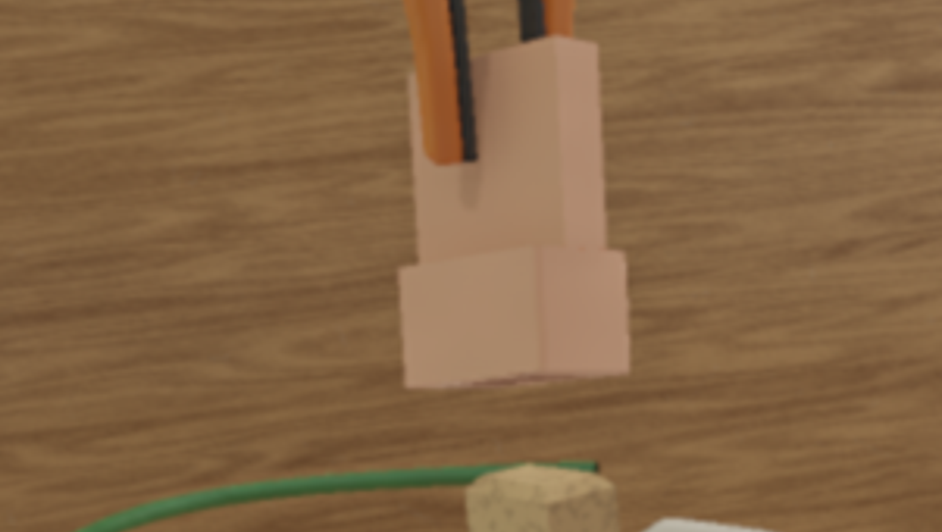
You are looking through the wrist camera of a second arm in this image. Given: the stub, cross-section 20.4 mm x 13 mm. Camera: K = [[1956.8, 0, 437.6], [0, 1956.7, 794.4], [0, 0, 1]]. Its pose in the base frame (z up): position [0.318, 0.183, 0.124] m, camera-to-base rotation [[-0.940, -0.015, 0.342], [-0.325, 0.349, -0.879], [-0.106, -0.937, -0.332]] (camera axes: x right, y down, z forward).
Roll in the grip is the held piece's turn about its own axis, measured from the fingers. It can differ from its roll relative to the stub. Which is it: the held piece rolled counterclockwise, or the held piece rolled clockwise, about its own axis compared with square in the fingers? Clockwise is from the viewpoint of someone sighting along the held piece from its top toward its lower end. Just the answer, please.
Counterclockwise

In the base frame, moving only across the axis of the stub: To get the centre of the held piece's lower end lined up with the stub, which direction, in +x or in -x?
-x

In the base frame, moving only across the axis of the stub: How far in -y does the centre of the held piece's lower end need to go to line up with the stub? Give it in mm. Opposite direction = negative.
-31

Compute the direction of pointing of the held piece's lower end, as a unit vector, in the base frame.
[-0.02, 0.19, -0.98]

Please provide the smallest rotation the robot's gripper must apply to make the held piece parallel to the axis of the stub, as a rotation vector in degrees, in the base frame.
[-11, -1, 0]

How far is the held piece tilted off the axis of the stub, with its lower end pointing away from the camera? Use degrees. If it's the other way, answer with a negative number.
-10.9

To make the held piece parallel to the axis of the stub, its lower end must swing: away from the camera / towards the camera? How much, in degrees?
10.9° away

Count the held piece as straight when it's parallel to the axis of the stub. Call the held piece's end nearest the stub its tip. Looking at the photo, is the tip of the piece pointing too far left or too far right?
It's pointing too far left.

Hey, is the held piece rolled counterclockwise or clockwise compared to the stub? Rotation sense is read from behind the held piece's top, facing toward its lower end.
Counterclockwise

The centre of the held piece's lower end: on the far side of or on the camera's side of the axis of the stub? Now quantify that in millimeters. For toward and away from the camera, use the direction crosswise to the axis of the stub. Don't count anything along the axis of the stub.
Unclear from this view: probably between 31 mm to the far side and 42 mm to the far side. A closer look or another angle would help.

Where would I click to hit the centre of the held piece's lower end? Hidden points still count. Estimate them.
[517, 380]

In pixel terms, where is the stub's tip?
[538, 475]

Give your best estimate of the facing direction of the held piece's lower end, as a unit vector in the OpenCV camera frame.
[0.06, 0.99, 0.15]

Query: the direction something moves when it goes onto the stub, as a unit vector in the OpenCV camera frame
[0.11, 0.94, 0.33]

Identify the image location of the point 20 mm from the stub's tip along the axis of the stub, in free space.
[526, 339]

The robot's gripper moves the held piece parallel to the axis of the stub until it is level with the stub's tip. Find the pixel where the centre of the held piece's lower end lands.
[522, 439]
